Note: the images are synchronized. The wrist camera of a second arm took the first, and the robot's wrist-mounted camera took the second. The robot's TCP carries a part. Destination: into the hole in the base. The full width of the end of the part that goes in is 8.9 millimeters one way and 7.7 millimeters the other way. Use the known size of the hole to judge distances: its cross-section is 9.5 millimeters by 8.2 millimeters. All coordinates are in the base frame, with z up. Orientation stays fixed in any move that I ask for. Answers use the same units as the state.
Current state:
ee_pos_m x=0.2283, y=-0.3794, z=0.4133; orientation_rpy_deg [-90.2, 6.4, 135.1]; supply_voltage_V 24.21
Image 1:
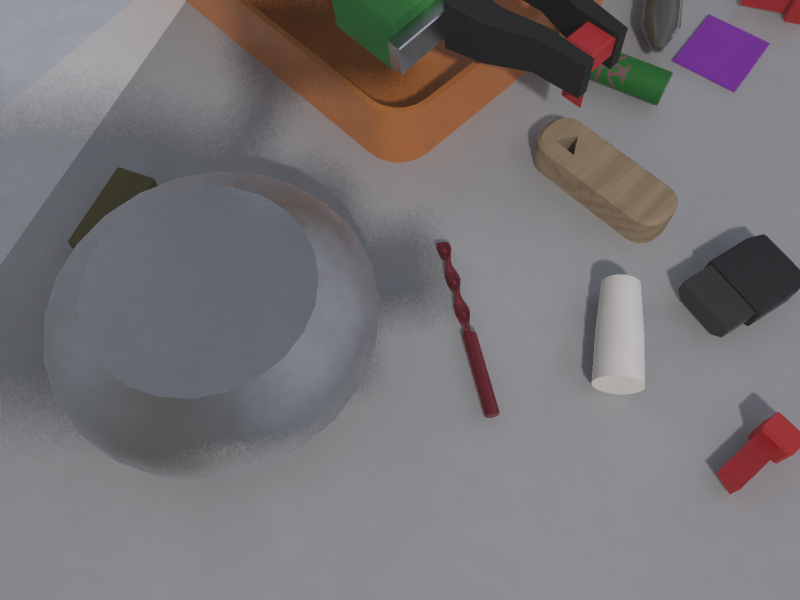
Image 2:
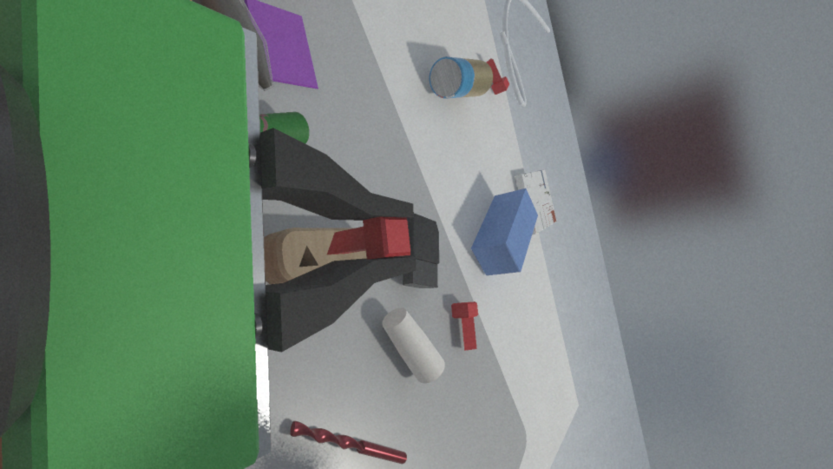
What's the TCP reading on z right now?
0.4133 m
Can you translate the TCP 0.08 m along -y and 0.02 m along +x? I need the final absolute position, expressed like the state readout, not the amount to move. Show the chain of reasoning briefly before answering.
Now at x=0.2283, y=-0.3794, z=0.4133
Move by x=0.0200, y=-0.0800, z=0.0000
x: 0.2283 + 0.0200 = 0.2483
y: -0.3794 - 0.0800 = -0.4594
z: 0.4133 + 0.0000 = 0.4133
So: x=0.2483, y=-0.4594, z=0.4133
